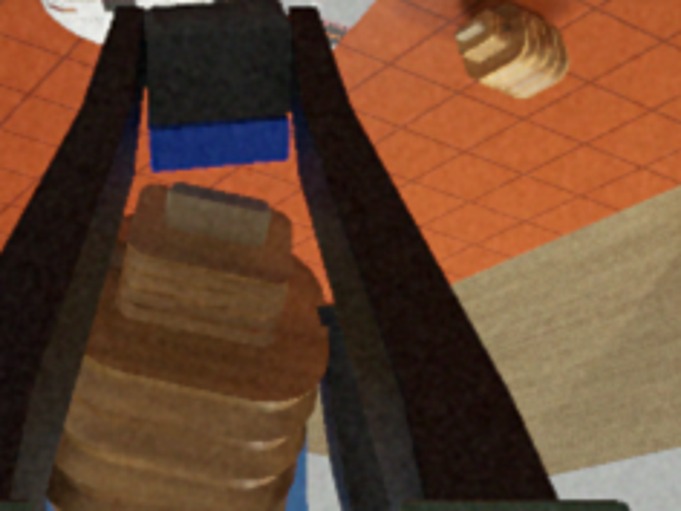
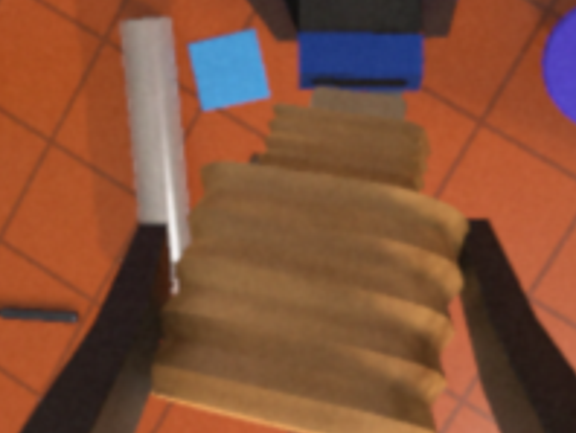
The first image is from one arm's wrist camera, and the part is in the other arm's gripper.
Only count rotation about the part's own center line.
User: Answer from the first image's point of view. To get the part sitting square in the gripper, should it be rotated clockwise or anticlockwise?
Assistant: Anticlockwise

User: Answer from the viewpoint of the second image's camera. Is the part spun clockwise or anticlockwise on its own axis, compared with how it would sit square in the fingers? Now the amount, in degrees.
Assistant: Anticlockwise, 12°
